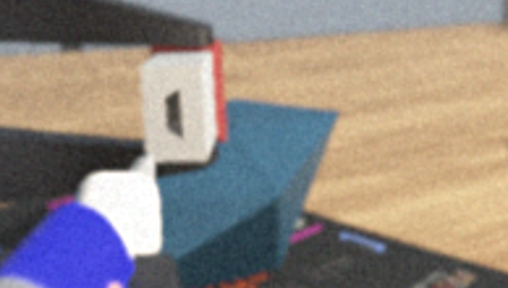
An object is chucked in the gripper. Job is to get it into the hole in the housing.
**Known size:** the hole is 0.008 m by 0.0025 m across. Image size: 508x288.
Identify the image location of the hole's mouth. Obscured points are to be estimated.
(173, 114)
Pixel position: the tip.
(148, 176)
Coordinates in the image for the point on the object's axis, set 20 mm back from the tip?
(112, 228)
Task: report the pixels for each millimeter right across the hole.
6.5
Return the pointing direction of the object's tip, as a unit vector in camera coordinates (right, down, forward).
[0.04, 0.00, 1.00]
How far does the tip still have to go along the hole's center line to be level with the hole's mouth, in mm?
Can't tell exactly from nearly end-on: probably 28 to 42 mm. A side view would settle it.
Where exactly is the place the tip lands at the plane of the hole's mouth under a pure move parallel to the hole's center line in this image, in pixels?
(177, 127)
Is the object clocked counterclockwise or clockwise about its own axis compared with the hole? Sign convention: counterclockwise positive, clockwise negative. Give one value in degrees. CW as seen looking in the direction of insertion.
-1
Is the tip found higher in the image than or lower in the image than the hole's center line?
lower
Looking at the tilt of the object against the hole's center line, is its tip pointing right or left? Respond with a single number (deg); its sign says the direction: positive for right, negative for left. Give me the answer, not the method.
1
